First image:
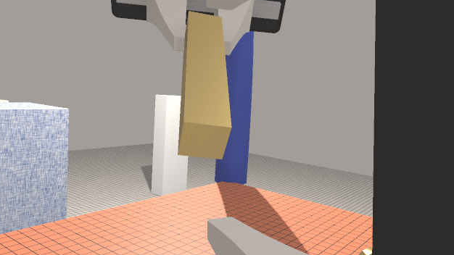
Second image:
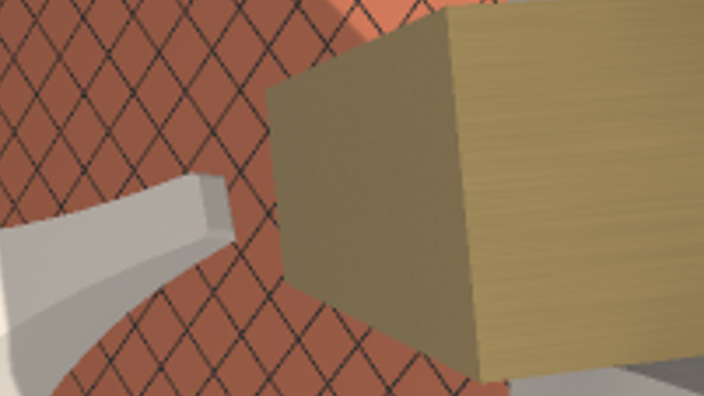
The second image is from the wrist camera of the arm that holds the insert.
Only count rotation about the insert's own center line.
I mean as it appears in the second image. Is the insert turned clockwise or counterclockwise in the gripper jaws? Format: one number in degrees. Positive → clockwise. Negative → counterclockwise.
-5
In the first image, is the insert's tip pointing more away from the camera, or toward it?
Toward
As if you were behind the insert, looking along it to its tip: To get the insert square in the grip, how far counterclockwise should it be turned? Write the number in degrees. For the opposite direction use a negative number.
-5
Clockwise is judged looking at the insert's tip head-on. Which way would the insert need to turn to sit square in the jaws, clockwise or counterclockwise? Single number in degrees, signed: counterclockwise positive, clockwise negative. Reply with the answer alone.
5
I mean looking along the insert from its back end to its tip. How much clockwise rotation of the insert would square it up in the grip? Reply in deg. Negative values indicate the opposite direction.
5
